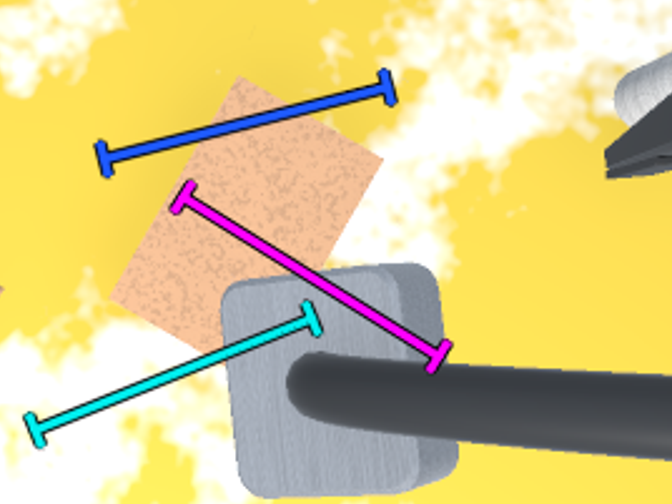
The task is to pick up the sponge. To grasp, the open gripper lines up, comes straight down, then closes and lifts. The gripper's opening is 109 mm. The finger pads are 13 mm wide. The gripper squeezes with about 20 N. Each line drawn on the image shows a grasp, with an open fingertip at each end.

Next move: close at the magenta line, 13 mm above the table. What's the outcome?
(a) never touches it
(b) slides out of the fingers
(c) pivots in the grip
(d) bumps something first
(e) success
d
